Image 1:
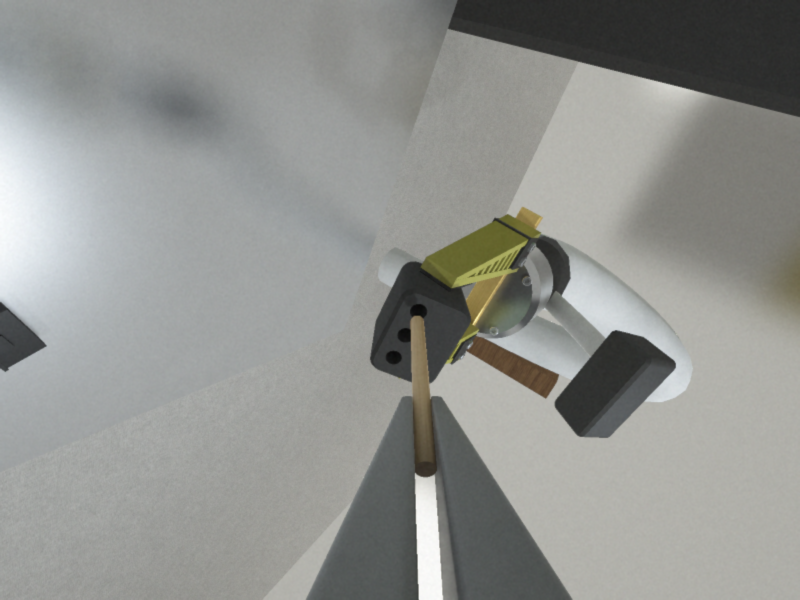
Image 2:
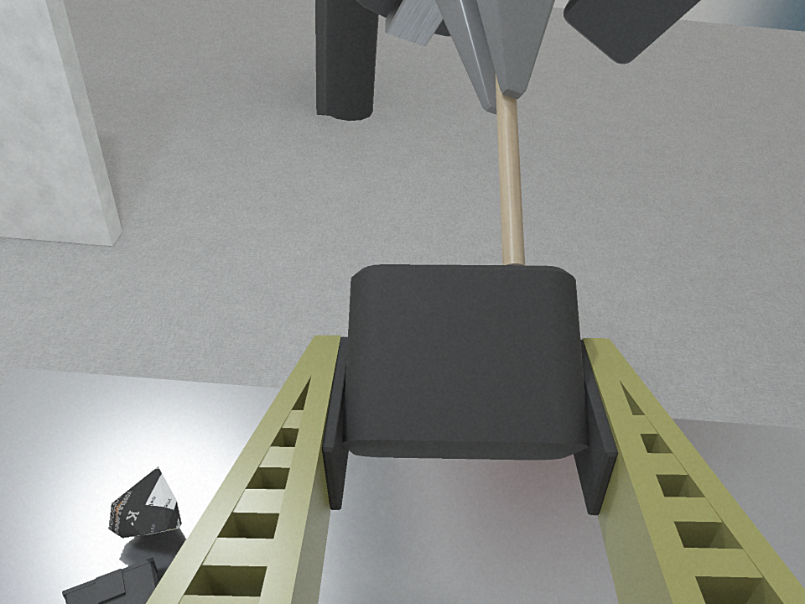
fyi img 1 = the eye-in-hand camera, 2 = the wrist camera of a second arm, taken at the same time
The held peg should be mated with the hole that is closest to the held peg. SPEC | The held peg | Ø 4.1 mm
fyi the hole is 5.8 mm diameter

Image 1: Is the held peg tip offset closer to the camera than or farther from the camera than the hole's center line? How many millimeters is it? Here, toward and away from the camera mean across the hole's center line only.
closer, 0.3 mm
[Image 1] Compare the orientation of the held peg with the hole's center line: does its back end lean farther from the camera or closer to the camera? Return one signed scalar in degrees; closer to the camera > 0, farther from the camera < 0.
0
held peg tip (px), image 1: (417, 321)
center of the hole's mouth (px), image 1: (418, 311)
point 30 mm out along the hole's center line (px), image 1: (422, 367)
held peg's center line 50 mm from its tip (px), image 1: (424, 452)
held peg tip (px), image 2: (513, 267)
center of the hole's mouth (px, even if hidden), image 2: (516, 302)
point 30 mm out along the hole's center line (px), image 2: (509, 156)
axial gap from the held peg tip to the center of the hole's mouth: 7.0 mm
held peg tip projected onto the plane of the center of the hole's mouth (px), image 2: (515, 303)
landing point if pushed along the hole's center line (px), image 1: (416, 311)
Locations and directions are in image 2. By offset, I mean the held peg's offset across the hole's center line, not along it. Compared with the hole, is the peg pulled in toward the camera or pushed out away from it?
Pushed out
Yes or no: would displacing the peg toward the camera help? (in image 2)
Yes
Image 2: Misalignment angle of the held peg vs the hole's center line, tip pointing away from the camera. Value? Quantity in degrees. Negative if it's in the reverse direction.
0
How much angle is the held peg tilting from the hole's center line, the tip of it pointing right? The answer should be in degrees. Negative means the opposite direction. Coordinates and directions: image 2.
0
